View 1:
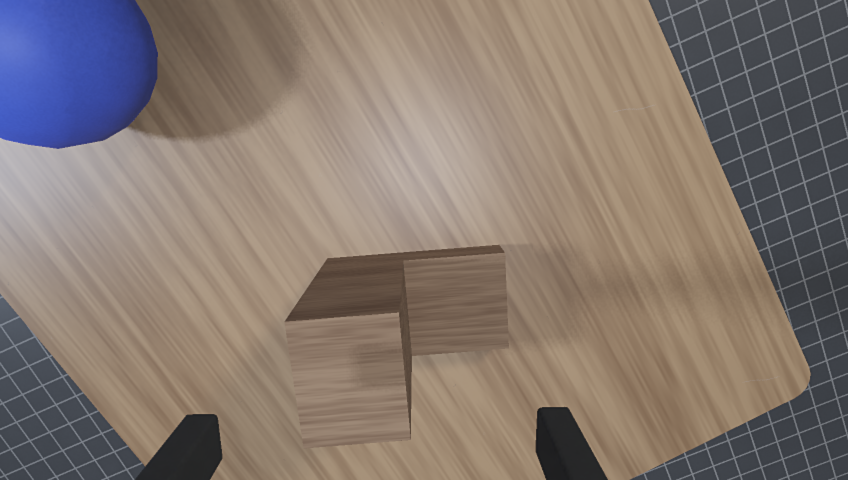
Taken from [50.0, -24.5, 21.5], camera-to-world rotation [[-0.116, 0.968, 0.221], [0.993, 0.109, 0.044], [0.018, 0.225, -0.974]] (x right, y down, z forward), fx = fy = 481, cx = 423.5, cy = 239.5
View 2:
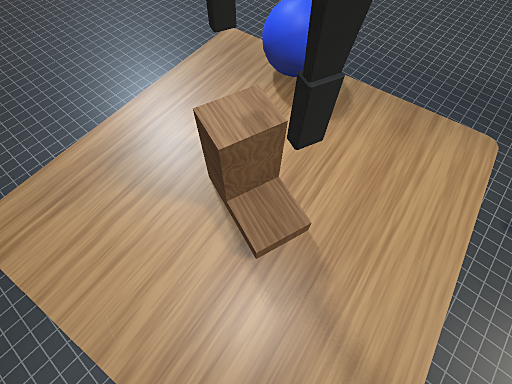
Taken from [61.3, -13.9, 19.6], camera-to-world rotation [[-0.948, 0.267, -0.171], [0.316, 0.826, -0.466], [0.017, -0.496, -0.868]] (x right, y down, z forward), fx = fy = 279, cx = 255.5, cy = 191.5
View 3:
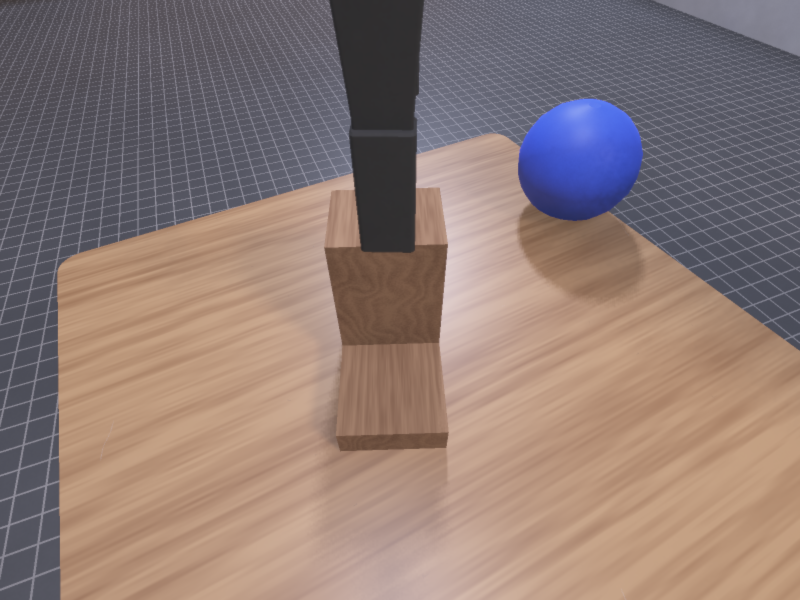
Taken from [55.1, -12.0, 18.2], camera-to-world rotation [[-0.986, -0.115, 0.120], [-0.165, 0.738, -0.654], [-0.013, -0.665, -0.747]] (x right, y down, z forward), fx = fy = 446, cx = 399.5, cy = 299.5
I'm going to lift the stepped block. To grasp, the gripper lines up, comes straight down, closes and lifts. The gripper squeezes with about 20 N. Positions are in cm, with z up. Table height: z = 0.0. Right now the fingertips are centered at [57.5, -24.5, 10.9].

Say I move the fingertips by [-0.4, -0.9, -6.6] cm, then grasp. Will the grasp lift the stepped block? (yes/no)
yes

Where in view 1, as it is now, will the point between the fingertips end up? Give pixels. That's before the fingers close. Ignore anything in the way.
[368, 315]

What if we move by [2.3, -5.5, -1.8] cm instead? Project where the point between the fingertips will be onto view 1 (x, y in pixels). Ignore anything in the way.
[187, 446]

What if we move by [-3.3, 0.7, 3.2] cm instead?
[426, 384]
